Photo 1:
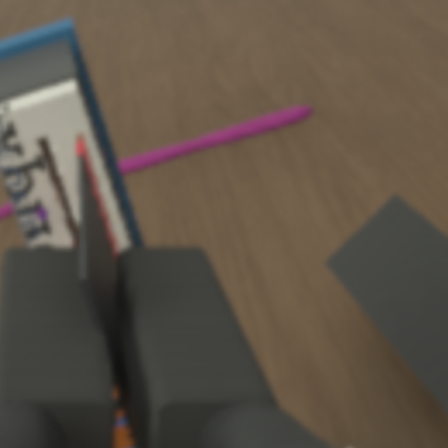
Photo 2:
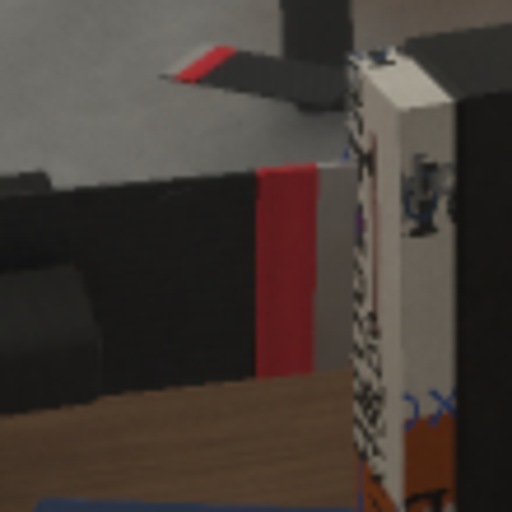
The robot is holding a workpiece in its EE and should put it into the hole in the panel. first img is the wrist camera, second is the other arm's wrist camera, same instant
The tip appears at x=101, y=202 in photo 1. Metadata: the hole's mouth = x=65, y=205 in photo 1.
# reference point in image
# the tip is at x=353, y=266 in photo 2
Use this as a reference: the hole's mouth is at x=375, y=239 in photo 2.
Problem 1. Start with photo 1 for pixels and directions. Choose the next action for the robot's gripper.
Swing the workpiece's rear end 3° right and 2° away from the camera, pivoting on its tip. Move the workpiece 5.5 mm left and 1.4 mm away from the camera. Then slide it straight in.

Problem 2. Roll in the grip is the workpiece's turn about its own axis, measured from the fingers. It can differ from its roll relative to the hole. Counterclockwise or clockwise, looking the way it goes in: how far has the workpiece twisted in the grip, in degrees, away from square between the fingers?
counterclockwise, 18 degrees

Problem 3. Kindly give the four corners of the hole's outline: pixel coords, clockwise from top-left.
x=37, y=140, x=47, y=137, x=92, y=268, x=83, y=271

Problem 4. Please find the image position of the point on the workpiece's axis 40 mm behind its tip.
x=114, y=349

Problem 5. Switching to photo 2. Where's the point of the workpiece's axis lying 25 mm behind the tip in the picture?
x=102, y=293

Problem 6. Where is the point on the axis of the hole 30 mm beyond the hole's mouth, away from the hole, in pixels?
x=84, y=289

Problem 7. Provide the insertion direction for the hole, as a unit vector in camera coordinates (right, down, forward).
[0.91, -0.13, 0.38]

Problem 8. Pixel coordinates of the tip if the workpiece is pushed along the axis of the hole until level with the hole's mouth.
x=394, y=258

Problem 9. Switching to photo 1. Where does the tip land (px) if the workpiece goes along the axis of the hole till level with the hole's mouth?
x=99, y=191
